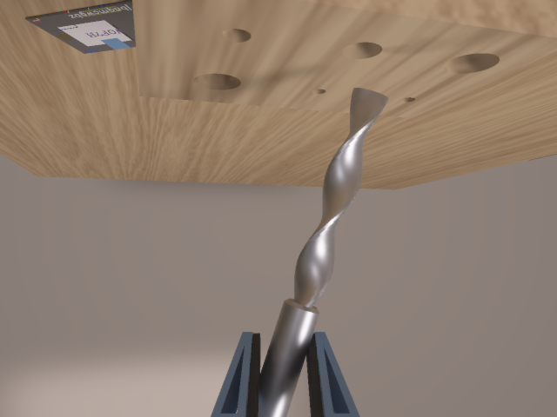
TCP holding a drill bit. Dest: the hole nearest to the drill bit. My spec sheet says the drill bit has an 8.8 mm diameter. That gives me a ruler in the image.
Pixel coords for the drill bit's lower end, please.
(370, 93)
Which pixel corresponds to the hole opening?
(361, 50)
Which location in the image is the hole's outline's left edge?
(341, 52)
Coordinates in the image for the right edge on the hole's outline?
(382, 49)
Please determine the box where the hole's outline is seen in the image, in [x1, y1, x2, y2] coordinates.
[341, 42, 382, 58]
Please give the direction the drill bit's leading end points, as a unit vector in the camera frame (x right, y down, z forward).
[0.31, -0.95, 0.06]
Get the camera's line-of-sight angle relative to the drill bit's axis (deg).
69.8
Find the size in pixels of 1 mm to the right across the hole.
4.2
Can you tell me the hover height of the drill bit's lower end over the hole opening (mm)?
10.3
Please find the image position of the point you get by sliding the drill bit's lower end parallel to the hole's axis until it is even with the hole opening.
(370, 52)
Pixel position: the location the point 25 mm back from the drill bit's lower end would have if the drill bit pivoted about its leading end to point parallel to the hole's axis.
(372, 196)
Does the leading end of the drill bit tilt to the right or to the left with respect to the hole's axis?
right
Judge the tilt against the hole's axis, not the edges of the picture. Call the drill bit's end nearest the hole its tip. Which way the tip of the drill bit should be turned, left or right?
It should be turned to the left.
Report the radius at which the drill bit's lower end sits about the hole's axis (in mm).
2.3
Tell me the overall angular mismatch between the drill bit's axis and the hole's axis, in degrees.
18.3
